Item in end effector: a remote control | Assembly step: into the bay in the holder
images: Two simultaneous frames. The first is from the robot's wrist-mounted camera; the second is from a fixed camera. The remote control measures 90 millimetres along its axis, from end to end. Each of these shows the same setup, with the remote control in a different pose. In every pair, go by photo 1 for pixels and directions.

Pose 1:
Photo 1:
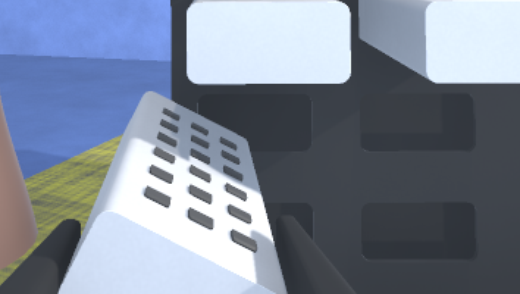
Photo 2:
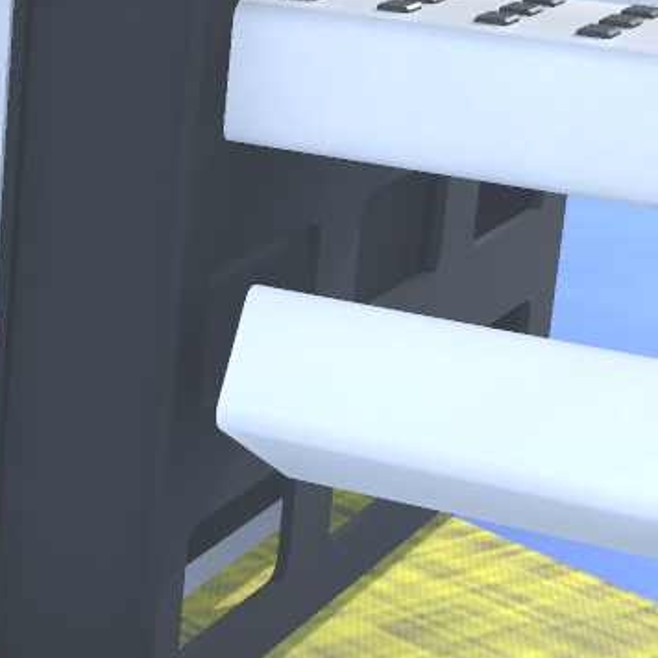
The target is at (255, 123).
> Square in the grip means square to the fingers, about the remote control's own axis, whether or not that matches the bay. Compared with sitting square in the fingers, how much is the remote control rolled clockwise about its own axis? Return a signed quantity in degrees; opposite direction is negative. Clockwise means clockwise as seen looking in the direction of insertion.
28

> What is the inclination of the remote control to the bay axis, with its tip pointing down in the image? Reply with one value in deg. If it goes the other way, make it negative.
0

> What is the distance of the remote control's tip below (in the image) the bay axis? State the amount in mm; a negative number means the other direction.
2.6
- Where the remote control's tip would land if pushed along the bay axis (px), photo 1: (187, 131)

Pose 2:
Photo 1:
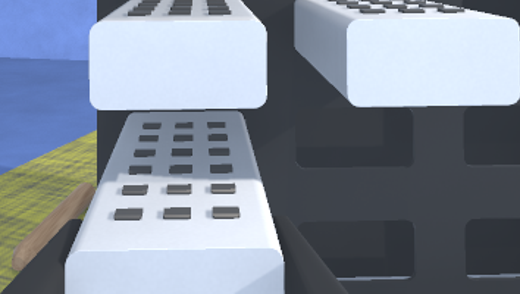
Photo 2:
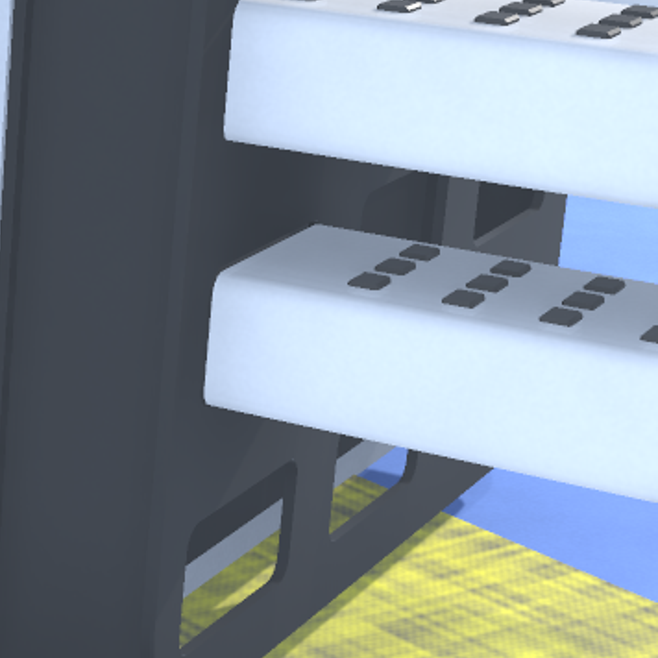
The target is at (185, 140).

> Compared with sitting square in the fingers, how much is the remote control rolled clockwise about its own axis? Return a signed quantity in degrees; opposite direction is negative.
0

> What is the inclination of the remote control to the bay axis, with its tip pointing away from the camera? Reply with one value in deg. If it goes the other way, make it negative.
0

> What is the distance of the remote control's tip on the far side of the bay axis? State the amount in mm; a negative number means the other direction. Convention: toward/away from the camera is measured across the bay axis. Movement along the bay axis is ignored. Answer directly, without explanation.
0.0
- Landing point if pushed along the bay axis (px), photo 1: (185, 140)

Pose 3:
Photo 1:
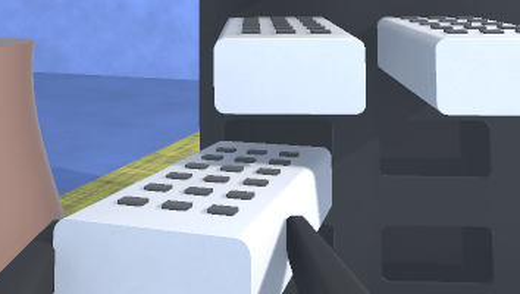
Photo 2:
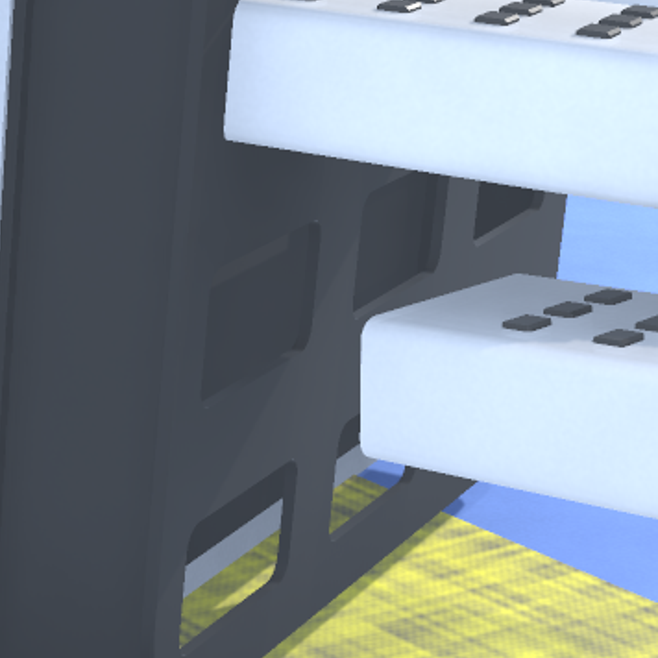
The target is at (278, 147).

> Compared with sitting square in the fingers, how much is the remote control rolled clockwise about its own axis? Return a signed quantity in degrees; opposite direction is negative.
1

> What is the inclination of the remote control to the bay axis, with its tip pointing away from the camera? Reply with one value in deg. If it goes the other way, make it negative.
8

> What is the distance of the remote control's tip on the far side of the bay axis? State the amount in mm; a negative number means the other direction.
0.6
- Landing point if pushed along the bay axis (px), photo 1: (268, 150)

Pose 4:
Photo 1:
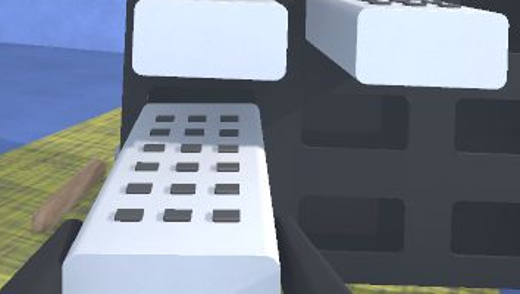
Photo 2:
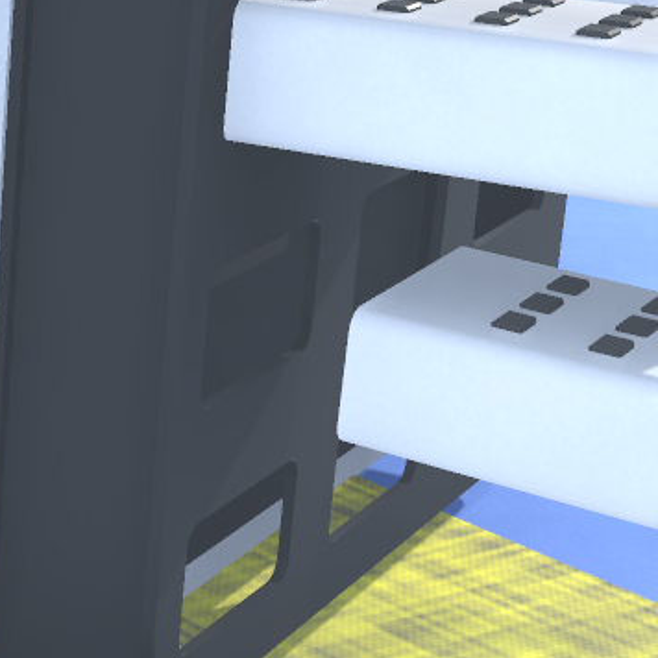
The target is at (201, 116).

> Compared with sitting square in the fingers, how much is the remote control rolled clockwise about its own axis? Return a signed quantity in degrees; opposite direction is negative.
0

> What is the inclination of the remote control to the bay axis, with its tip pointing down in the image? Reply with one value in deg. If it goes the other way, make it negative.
-2

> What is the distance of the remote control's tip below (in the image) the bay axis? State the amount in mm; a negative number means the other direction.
0.0
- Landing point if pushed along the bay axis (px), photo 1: (200, 116)
